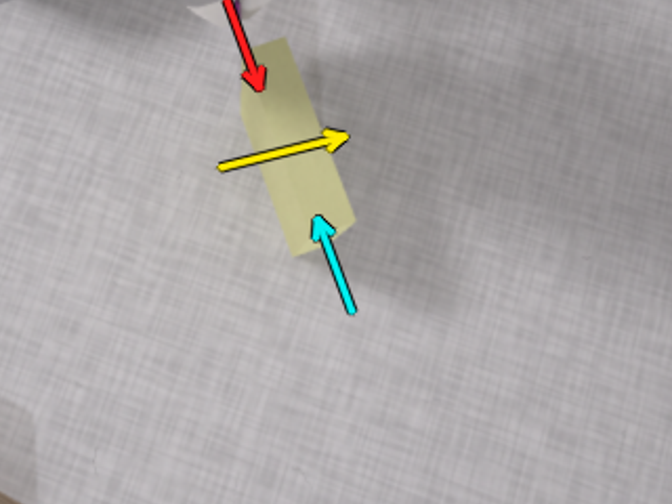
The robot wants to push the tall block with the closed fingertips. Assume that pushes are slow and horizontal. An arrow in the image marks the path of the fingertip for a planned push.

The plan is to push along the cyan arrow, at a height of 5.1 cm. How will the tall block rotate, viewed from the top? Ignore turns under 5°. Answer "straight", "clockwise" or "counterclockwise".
straight
